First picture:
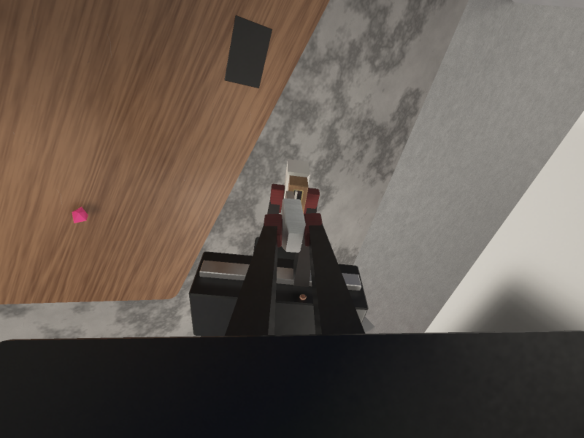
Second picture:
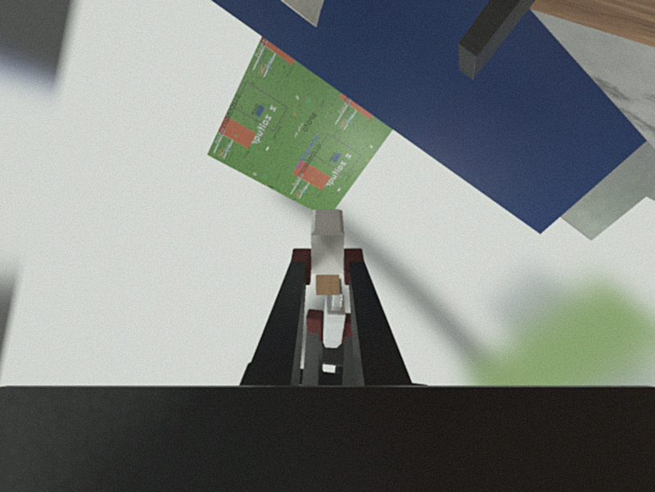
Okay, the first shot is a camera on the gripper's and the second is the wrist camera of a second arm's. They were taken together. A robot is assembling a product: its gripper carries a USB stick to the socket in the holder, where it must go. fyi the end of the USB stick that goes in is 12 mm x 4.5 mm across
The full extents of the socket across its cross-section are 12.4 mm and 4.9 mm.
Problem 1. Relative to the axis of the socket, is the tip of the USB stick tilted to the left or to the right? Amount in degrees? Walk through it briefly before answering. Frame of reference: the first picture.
Tip at (288, 199)
30 mm back along its center line: (292, 229)
If it were straight, that would be at (288, 229)
The difference has a component of 4.4 px to the right
At about 1.99 px/mm, that's 4.4 / 1.99 = 2.2 mm
Its tail end leans asin(2.2 / 30) = 4° that way, so its tip points to the left
=> Left, 4°

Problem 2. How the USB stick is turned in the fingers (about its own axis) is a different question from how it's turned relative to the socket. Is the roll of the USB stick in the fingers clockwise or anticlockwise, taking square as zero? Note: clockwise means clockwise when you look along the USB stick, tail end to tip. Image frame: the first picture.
Clockwise

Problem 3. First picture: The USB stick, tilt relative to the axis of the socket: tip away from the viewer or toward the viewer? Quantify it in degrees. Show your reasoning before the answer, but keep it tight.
If it were straight, the USB stick would be seen about 29° from end-on
It's seen about 30° from end-on
Its tail end leans 30 - 29 = 1° away from the viewer, so its tip points toward the viewer
=> Toward, 1°

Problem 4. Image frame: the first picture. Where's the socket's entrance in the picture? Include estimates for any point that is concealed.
(296, 199)

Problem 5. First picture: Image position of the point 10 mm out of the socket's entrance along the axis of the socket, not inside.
(297, 208)

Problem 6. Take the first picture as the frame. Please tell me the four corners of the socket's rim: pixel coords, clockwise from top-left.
(294, 190), (302, 190), (299, 209), (291, 208)

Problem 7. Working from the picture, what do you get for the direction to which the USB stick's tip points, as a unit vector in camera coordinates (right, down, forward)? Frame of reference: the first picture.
[-0.08, -0.55, 0.83]

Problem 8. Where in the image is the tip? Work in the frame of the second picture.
(337, 285)

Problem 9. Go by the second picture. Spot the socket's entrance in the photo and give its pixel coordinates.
(327, 283)

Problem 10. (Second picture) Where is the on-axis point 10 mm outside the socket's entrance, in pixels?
(327, 297)

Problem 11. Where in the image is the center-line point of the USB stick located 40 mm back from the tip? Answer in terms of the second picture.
(331, 338)

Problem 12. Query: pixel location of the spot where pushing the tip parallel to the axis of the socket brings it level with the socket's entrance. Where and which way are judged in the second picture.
(337, 282)

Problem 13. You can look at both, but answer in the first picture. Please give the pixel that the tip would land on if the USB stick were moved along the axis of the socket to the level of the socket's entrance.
(288, 198)
